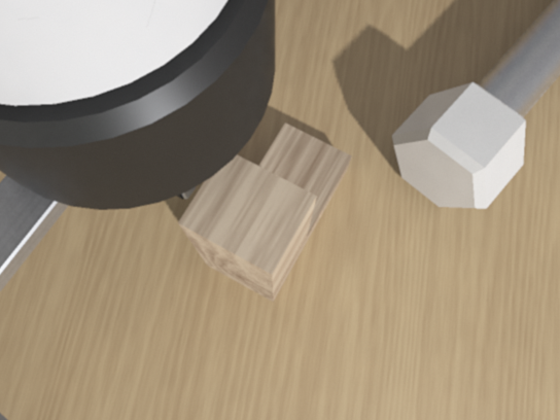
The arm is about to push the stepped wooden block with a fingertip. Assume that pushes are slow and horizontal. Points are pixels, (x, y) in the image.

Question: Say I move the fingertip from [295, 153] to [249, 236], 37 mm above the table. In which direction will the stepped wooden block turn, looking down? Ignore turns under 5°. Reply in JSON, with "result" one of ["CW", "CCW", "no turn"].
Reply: {"result": "no turn"}
